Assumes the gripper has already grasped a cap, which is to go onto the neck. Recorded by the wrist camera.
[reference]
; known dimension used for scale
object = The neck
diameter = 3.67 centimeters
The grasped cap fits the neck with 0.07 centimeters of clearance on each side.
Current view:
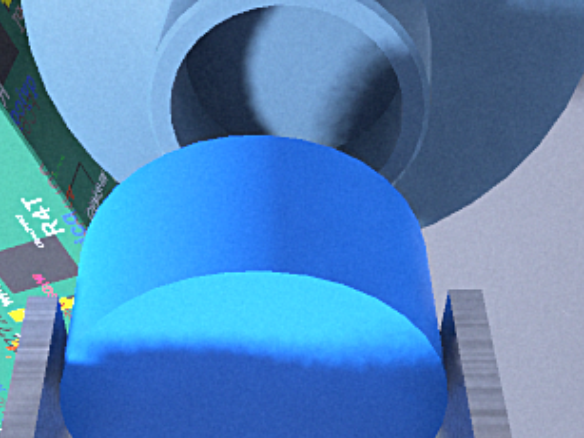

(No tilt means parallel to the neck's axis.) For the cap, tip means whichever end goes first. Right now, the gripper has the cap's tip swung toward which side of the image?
Left
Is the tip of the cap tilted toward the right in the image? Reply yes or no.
no
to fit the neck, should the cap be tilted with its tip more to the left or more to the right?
right
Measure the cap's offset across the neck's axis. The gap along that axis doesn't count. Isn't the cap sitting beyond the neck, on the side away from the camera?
Yes
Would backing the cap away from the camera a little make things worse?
Yes
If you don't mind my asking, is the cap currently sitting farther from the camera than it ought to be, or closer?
farther
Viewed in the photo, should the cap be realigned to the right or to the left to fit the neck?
Right
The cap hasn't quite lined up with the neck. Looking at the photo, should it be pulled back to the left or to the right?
It should be pulled back to the right.
